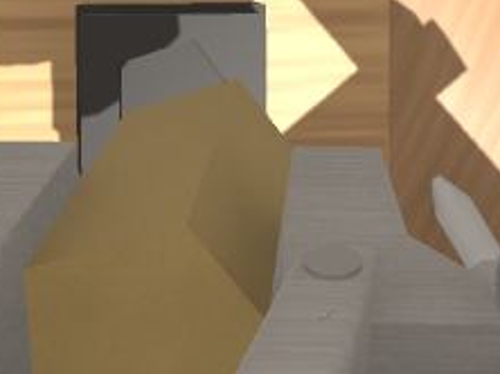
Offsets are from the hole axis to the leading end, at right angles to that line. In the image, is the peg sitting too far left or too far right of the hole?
Right
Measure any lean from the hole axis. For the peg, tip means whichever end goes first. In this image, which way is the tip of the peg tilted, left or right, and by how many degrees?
Right, 11 degrees
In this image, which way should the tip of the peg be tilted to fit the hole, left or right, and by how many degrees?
Left, 11 degrees
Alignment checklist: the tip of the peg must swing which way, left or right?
left
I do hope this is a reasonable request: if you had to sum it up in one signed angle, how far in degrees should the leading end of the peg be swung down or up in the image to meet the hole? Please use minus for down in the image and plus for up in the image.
-14°
